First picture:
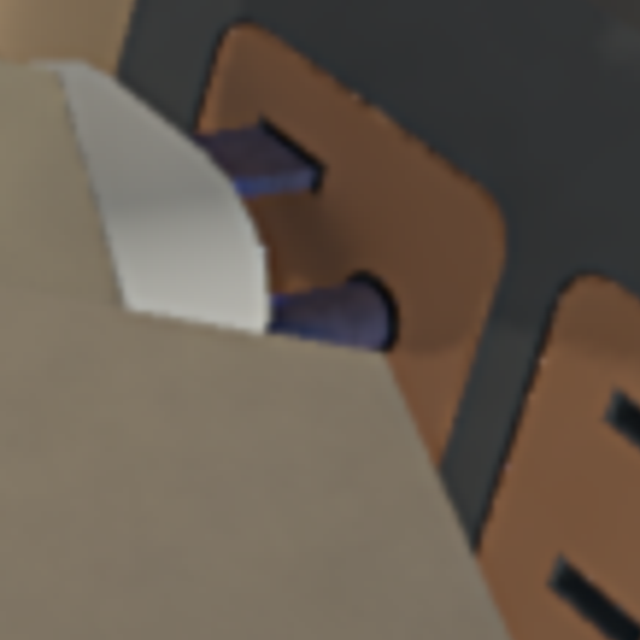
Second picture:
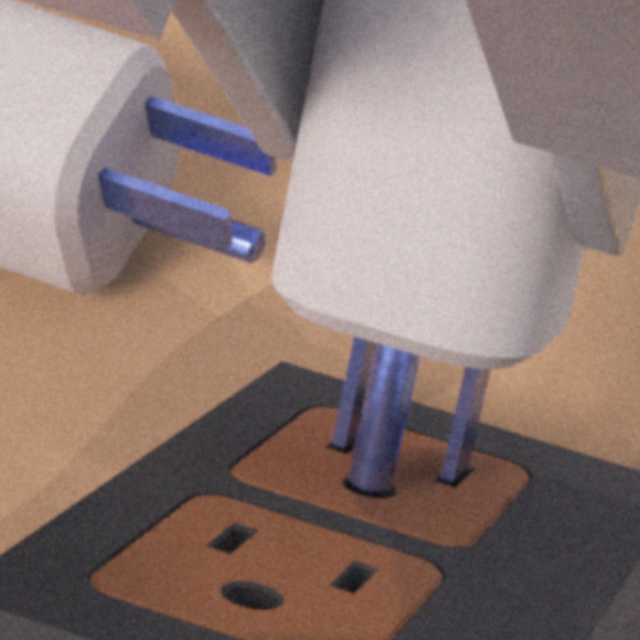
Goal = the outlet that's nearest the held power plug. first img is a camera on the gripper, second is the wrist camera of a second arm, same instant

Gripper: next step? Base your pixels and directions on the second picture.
It's lined up and straight, so push it straight in.
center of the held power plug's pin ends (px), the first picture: (312, 269)
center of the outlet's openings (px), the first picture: (313, 268)
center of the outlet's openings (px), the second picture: (386, 471)
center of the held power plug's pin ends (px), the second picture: (386, 470)
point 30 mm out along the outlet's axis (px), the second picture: (444, 208)
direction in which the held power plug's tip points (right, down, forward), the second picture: [-0.23, 0.91, 0.35]
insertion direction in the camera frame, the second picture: [-0.23, 0.91, 0.35]
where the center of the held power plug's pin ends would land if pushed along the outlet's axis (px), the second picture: (385, 471)
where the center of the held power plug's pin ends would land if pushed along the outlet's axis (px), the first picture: (313, 269)
